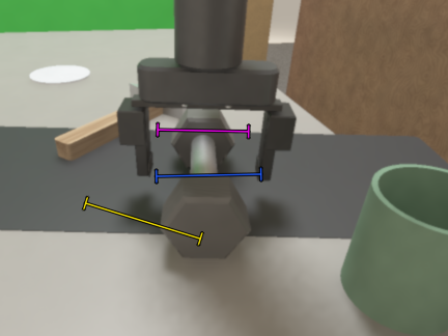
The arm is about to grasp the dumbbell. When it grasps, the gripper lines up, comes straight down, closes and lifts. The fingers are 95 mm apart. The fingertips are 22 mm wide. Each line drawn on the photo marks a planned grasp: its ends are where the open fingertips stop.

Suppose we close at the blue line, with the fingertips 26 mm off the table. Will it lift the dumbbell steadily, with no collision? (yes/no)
yes
